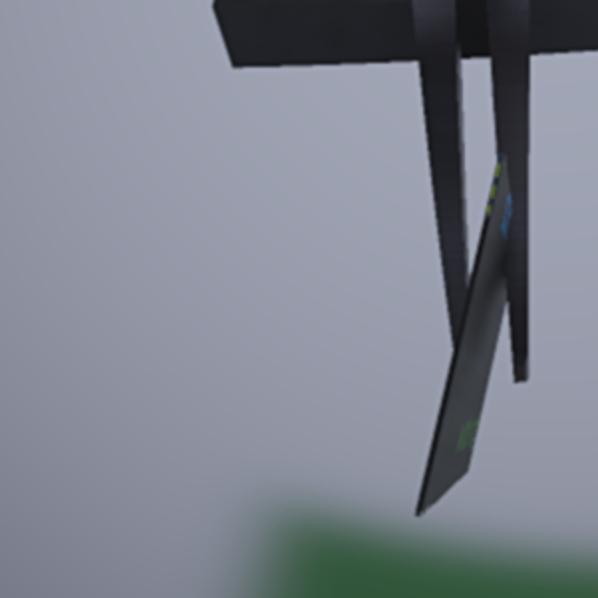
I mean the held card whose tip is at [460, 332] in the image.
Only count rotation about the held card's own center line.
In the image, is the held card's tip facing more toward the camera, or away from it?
toward
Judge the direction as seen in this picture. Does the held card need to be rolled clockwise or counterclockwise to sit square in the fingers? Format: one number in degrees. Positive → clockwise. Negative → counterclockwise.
-16
